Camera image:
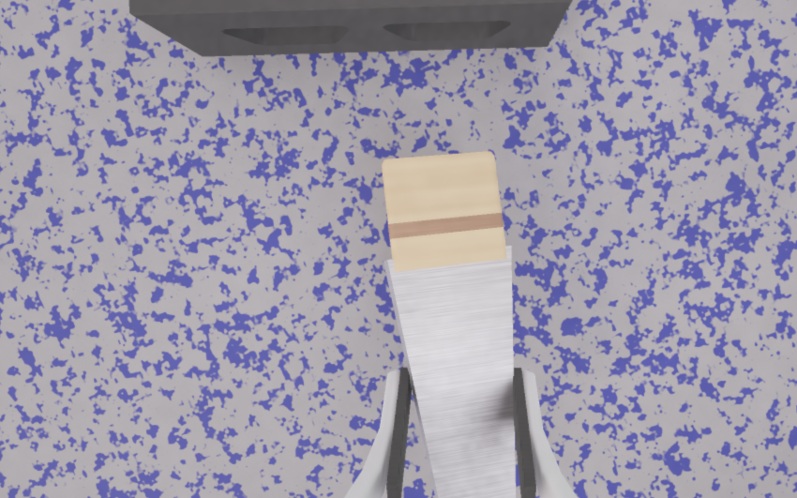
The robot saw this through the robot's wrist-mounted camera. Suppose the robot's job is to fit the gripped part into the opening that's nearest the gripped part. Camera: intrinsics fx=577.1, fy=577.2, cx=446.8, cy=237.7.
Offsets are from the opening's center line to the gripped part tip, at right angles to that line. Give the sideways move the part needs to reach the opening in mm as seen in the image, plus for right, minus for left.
+4 mm
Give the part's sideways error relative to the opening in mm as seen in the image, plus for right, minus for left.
-4 mm
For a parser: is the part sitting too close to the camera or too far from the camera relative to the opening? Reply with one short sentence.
It is too close to the camera.
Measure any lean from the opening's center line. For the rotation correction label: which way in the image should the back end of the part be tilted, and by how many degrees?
Left, 6°
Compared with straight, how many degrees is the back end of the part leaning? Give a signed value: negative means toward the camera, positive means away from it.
-6°
